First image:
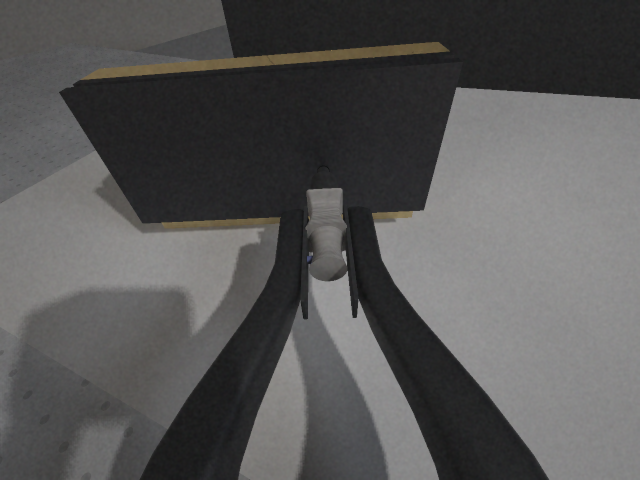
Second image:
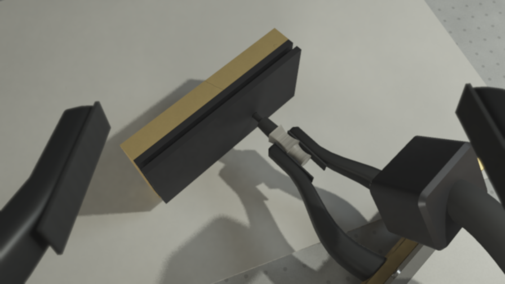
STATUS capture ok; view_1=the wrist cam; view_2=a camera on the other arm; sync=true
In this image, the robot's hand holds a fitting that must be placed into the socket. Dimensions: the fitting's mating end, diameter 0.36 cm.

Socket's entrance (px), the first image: (323, 171)
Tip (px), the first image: (323, 171)
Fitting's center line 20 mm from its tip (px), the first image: (325, 212)
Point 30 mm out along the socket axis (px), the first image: (325, 239)
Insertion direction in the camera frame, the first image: [0.01, -0.71, 0.70]
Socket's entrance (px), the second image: (254, 114)
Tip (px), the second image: (254, 114)
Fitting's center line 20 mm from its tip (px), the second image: (279, 137)
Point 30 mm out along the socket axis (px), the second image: (292, 150)
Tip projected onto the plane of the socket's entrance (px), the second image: (254, 114)
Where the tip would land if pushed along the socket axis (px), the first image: (323, 170)
